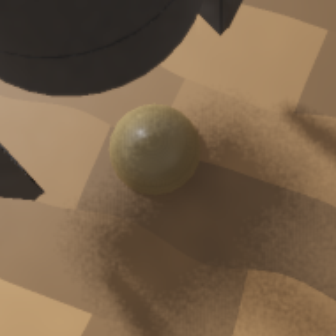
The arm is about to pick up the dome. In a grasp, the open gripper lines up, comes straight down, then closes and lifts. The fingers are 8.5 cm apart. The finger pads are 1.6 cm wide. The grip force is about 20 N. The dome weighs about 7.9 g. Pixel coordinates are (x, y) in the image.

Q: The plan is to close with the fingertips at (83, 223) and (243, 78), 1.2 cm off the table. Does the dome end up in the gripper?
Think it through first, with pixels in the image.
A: Way in: clear.
The fingers overlap it by 0.7 cm from their tips.
They meet a corner or a slope.
That's too steep for friction to hold.
Answer: No.
